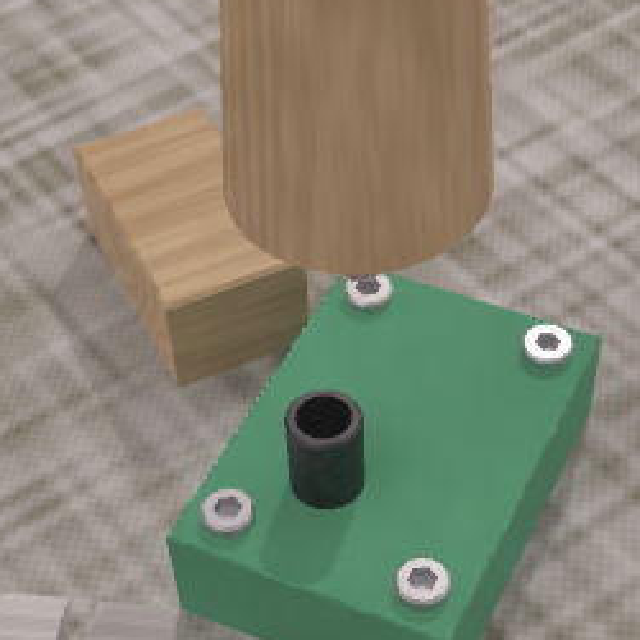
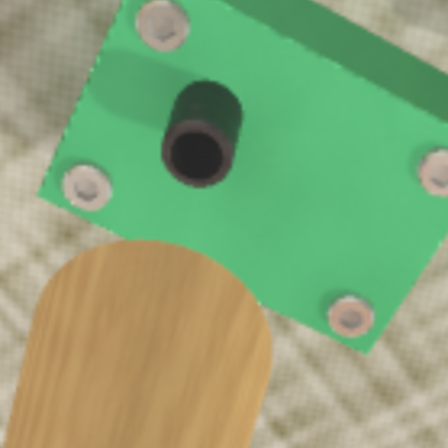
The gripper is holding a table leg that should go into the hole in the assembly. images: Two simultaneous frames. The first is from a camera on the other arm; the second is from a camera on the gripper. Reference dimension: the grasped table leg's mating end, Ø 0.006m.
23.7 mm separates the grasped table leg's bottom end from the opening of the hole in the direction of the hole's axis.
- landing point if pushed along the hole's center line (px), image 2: [194, 190]
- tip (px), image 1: [360, 262]
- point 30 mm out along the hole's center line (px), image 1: [311, 213]
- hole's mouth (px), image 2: [196, 155]
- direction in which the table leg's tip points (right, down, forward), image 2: [0.06, -0.65, 0.76]
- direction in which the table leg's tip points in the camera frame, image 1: [0.04, 0.58, 0.82]
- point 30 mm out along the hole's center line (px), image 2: [160, 287]
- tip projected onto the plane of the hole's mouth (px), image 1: [364, 418]
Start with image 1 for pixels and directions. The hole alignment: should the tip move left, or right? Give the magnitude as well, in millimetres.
left, 4.6 mm
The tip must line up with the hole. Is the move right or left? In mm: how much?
left, 4.6 mm
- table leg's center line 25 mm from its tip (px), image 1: [354, 46]
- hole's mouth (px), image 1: [323, 416]
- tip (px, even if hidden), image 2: [166, 293]
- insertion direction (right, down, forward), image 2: [0.06, -0.65, 0.76]
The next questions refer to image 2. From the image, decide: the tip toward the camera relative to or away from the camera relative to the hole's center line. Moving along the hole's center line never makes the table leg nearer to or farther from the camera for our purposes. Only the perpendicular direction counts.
away
